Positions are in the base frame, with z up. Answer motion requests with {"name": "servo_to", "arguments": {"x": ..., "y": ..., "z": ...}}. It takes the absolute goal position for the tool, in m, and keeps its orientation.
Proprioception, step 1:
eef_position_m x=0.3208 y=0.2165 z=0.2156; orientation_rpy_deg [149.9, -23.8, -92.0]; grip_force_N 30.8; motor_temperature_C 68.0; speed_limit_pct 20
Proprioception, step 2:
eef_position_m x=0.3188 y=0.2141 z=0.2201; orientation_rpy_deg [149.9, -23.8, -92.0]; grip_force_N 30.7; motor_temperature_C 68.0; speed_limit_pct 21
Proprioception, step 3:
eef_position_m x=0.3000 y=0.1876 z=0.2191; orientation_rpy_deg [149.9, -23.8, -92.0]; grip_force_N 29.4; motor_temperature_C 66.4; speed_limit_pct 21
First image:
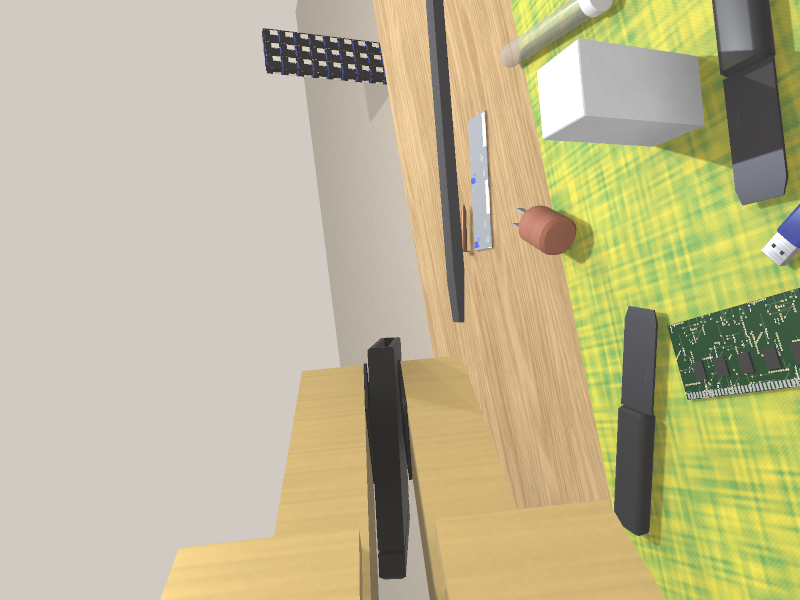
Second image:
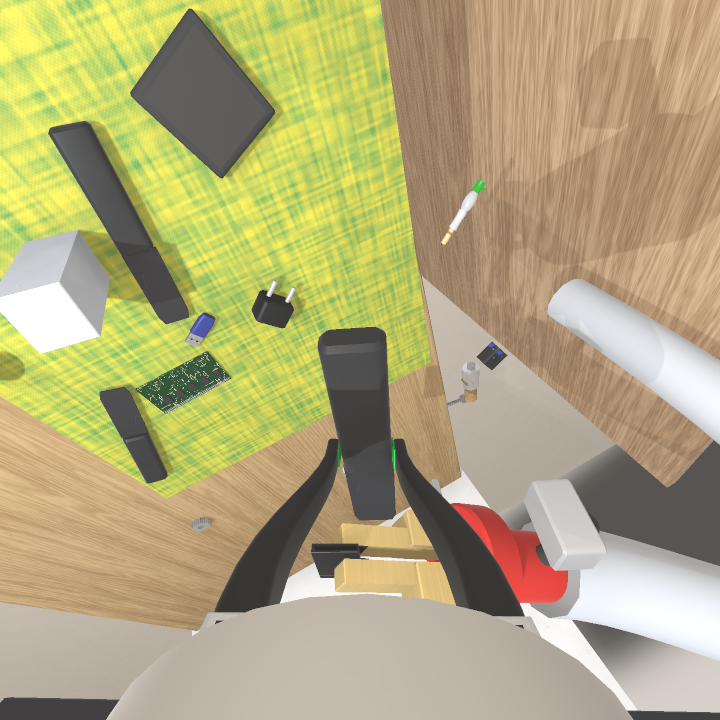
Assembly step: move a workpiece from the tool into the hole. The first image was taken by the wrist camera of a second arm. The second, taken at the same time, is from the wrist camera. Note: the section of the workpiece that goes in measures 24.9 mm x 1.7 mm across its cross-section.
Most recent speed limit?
21%
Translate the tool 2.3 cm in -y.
{"name": "servo_to", "arguments": {"x": 0.3000, "y": 0.1646, "z": 0.2191}}
